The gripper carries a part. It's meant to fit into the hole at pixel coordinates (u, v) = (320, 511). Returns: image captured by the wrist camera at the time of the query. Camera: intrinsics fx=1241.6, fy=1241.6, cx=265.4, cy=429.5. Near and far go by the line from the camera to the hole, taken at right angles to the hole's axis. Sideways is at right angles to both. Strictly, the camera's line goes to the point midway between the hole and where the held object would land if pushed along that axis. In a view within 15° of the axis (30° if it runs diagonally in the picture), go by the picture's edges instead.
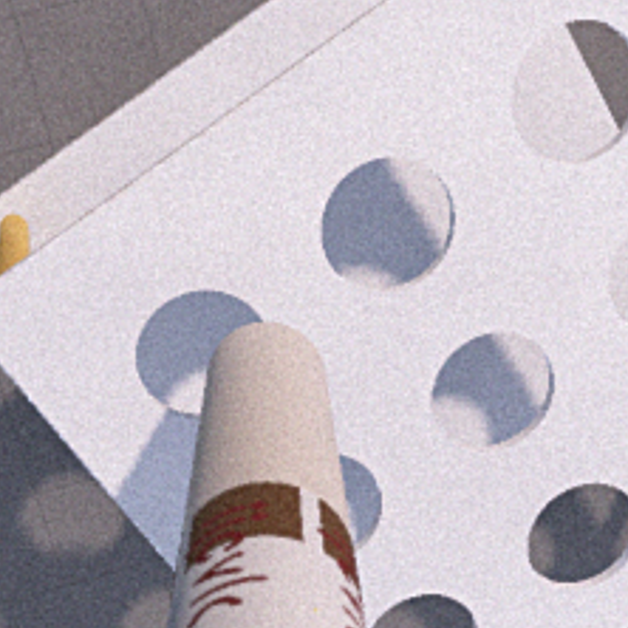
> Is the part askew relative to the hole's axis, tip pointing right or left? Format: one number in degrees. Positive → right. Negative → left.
8
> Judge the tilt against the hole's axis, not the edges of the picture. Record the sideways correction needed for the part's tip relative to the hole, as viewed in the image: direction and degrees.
Left, 8°
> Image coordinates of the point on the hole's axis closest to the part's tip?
(344, 559)
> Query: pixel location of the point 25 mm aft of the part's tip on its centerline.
(266, 445)
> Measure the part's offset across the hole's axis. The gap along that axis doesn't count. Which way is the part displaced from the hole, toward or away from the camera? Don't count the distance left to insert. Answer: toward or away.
toward
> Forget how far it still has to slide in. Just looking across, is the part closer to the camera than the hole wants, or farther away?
closer
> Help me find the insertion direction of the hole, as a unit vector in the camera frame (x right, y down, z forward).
[-0.19, -0.39, 0.90]
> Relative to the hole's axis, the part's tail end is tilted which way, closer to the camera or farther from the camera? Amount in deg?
8 degrees closer
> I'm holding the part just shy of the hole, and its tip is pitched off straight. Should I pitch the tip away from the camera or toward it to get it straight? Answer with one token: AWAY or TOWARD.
TOWARD
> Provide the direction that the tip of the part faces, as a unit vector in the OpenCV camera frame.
[0.00, -0.33, 0.94]
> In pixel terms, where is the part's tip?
(266, 377)
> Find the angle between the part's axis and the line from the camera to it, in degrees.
17
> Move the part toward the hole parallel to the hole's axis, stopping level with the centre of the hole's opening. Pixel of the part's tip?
(246, 340)
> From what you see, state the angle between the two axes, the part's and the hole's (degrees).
11
